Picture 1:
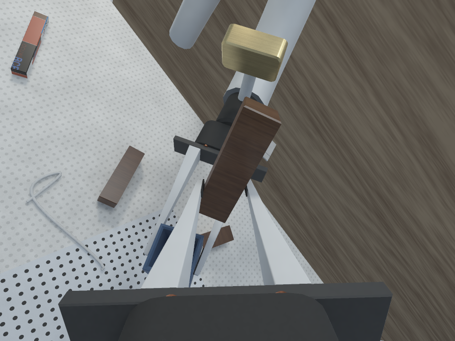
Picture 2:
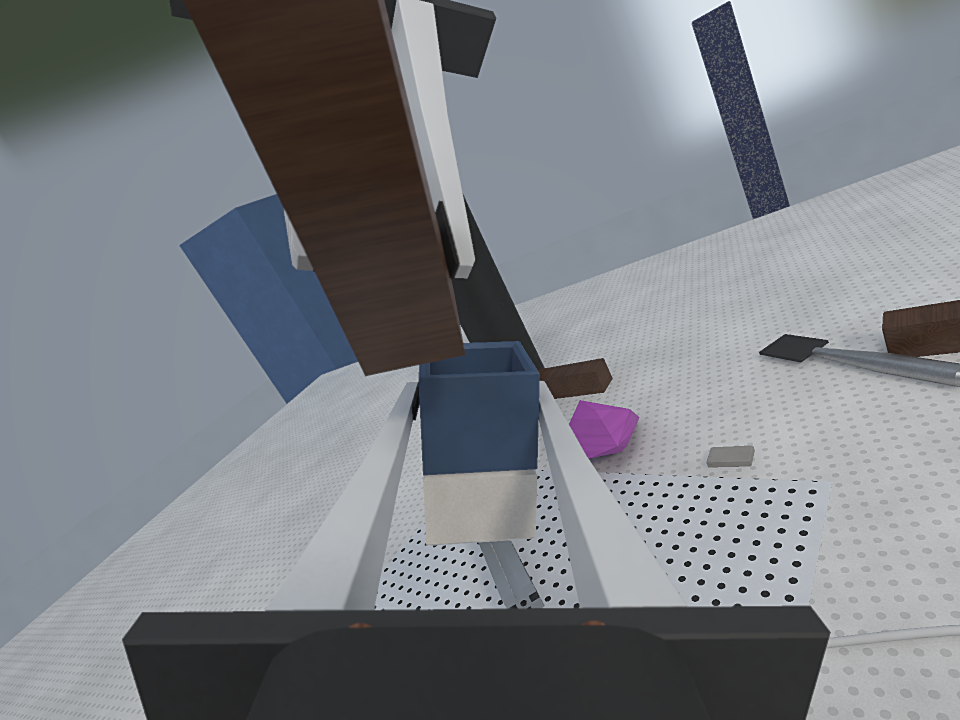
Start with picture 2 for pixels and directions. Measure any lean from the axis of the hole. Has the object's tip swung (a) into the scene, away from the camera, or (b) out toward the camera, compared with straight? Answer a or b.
a

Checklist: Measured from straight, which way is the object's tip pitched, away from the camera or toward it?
The tip is pitched 31° away from the camera.

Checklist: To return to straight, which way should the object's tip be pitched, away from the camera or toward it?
The tip should be pitched 31° toward the camera.

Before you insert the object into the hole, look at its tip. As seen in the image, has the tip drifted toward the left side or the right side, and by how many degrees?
The right side, 10 degrees

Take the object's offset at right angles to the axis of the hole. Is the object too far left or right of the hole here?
left

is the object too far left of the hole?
yes

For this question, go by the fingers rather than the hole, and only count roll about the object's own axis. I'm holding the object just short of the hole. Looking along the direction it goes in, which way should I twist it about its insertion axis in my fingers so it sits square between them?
Counterclockwise

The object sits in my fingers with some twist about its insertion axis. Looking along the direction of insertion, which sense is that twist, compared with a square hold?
Clockwise

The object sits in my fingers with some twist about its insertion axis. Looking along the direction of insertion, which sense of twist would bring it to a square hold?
Counterclockwise

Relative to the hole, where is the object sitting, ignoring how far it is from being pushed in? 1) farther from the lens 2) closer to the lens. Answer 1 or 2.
2

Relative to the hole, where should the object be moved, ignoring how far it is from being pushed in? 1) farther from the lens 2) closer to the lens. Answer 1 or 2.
1
